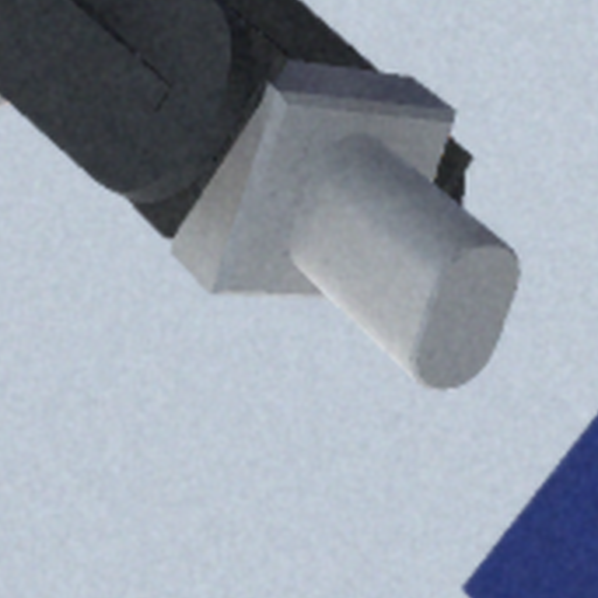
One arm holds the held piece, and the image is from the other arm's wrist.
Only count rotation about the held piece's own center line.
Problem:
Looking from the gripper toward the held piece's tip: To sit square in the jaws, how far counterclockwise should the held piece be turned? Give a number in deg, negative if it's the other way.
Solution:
+18
